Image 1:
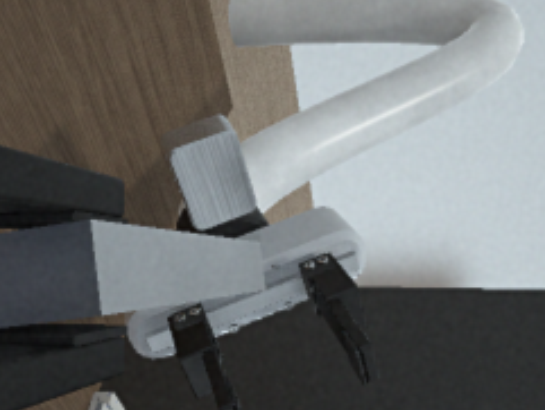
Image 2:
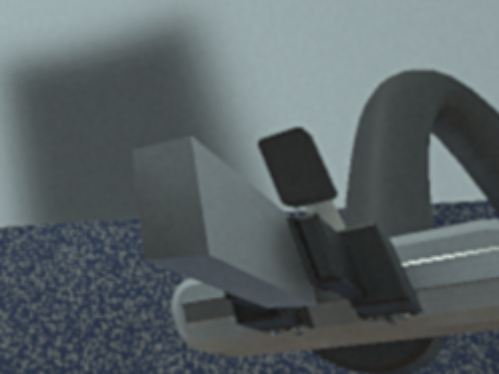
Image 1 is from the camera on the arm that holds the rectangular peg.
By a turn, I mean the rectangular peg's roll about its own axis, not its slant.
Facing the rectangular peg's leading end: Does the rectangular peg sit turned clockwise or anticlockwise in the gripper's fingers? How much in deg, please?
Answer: Clockwise, 7°
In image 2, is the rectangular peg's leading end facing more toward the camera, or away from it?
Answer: Toward
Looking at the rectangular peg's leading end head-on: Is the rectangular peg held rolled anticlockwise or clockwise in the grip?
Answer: Clockwise
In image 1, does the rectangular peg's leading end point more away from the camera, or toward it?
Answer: Away
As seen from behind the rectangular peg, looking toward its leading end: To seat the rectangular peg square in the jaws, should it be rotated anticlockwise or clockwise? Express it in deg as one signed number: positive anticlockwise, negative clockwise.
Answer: -7
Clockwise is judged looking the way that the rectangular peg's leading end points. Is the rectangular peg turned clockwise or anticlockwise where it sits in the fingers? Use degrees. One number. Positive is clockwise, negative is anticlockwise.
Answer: -7
